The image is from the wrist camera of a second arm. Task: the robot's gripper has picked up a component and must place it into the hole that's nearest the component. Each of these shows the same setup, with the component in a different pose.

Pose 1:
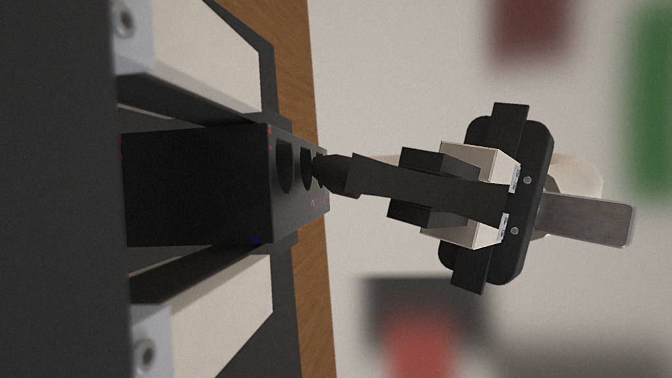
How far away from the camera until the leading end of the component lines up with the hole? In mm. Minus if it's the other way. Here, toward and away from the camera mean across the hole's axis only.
-6.6

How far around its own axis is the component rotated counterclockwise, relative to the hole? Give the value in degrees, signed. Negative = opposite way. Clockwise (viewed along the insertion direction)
0

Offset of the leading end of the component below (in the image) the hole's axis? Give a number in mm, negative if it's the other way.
0.3

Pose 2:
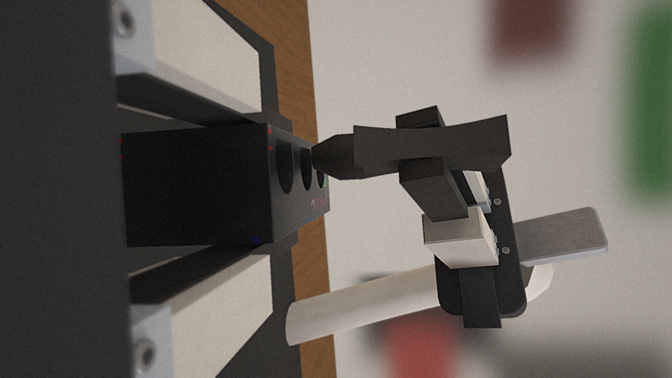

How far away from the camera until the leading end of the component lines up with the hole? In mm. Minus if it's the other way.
-4.2

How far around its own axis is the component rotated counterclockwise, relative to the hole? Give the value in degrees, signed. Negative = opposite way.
-14

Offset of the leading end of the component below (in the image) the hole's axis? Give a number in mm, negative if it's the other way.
-3.0

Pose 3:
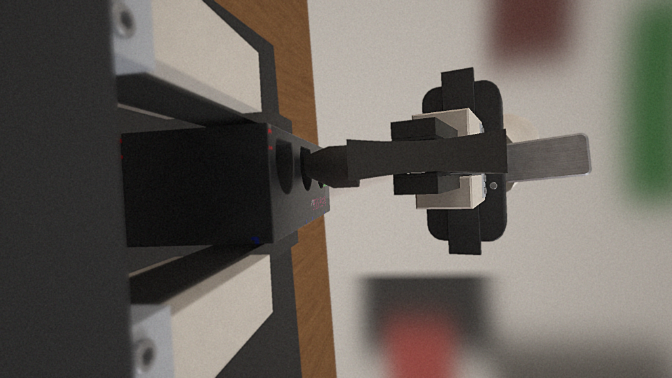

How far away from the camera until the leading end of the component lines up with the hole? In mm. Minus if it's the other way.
0.0

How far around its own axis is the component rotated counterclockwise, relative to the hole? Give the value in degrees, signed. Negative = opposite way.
0

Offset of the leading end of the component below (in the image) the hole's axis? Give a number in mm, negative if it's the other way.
0.0

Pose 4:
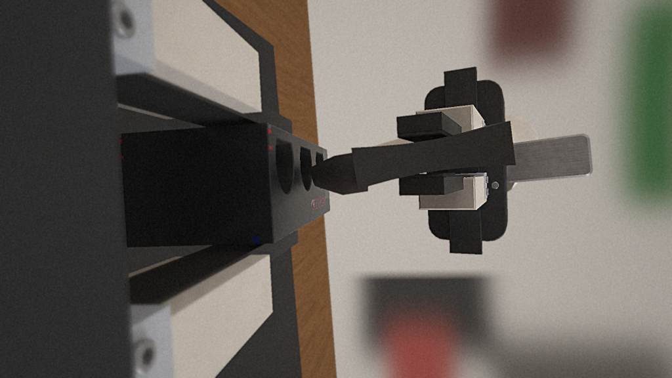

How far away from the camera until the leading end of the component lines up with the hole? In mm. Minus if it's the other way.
-0.3

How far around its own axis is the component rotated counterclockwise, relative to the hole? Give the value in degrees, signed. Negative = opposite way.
5

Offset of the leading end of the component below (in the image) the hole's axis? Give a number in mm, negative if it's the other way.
4.4

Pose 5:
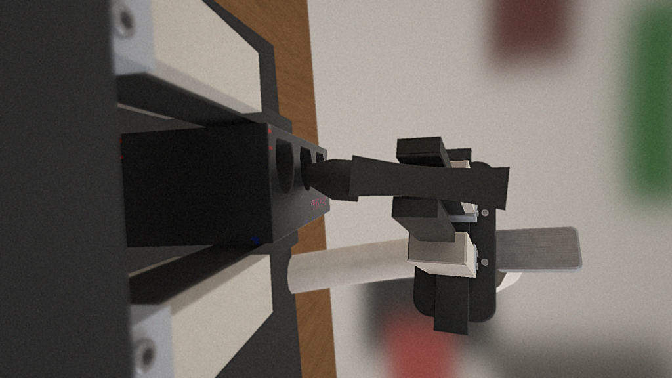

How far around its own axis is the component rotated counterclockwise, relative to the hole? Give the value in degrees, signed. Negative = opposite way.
0

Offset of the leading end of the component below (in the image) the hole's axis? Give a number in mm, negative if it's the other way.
3.5

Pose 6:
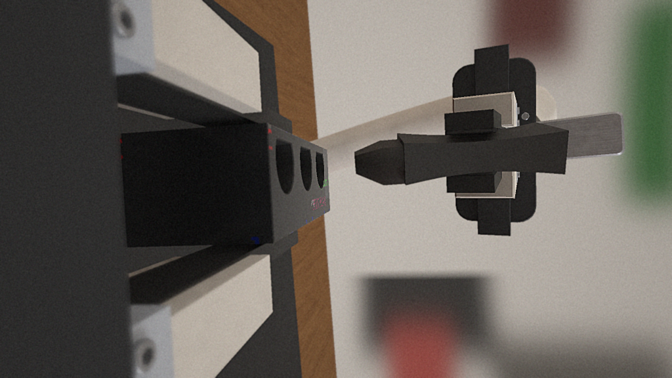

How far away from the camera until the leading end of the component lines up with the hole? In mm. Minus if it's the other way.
2.7

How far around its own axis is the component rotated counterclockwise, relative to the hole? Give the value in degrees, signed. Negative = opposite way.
15

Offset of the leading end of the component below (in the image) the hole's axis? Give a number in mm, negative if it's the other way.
-0.1

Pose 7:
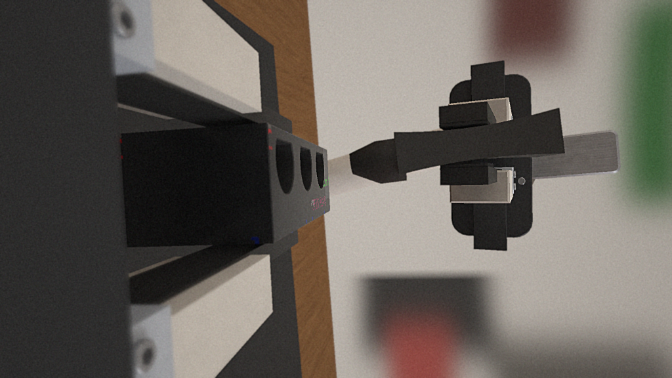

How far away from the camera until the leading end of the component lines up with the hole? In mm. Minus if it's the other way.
-0.3

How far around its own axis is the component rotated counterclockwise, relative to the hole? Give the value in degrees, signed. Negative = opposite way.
0

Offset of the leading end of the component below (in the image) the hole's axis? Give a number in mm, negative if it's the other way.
0.0

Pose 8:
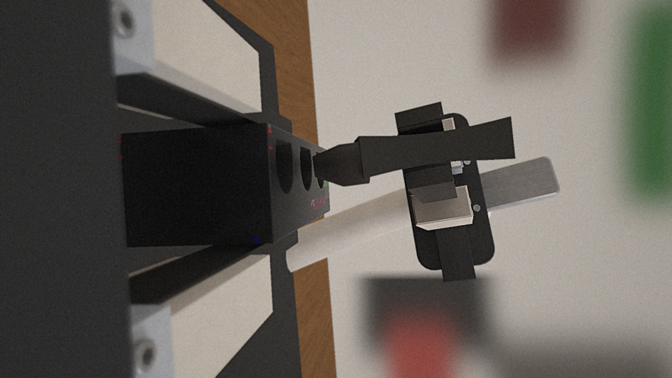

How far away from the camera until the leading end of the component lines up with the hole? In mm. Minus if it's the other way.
4.9

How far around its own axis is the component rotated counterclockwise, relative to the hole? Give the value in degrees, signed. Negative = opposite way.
2

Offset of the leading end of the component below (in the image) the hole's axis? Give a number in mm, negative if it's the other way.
0.2
